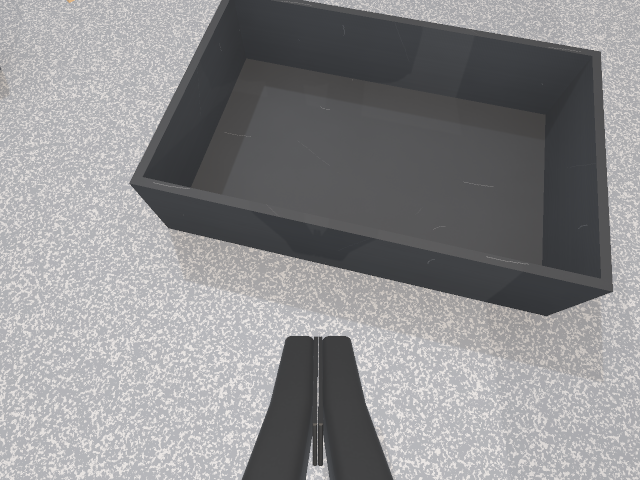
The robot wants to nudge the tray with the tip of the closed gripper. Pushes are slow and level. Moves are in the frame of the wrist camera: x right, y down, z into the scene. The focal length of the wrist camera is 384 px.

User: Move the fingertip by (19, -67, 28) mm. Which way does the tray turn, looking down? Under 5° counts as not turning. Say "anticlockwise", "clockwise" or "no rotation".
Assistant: no rotation

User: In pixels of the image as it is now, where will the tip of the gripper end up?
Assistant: (363, 173)

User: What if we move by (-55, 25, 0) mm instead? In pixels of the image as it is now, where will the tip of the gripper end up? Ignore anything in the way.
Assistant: (157, 425)

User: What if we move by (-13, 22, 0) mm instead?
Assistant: (281, 416)

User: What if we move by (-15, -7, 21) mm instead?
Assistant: (280, 319)
